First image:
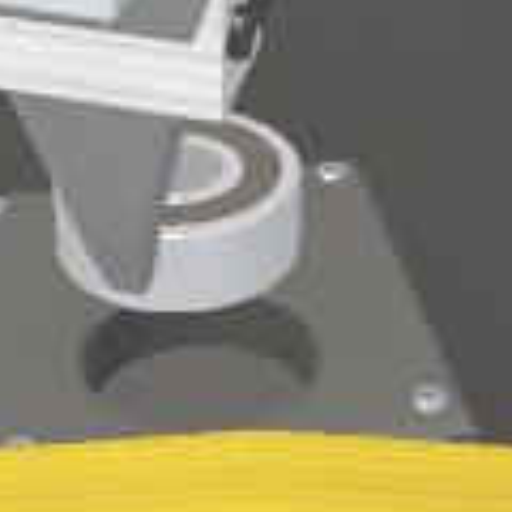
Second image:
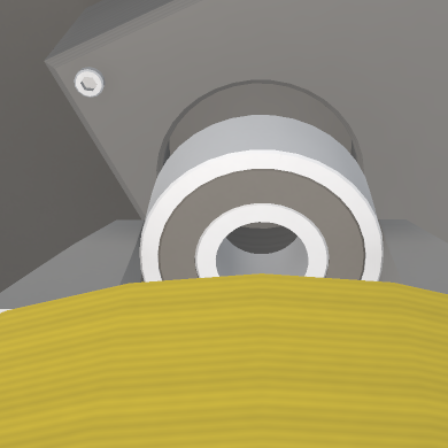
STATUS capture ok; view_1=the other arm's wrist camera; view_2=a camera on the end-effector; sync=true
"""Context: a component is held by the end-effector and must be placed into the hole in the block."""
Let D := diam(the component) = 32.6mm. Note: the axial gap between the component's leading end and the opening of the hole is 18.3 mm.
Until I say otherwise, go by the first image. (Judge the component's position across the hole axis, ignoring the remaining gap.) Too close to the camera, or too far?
Too far.

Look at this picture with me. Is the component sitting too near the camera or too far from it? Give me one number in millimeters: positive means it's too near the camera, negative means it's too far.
-0.9 mm

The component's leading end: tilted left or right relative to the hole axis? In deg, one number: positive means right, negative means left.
0

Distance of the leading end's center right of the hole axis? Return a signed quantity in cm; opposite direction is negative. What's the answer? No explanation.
-0.26

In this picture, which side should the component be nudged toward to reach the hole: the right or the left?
It should be nudged toward the right.
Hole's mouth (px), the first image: (201, 351)
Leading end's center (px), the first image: (179, 241)
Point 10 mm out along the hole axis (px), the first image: (199, 294)
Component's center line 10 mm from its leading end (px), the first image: (176, 178)
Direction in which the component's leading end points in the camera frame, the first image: [-0.01, 0.81, 0.59]
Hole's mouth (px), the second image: (260, 178)
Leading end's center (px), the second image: (261, 218)
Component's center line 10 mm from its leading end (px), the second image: (262, 255)
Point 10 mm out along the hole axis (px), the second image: (260, 207)
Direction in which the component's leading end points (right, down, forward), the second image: [-0.02, -0.50, 0.87]
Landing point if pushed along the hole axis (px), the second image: (261, 164)
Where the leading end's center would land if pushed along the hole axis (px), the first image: (183, 348)
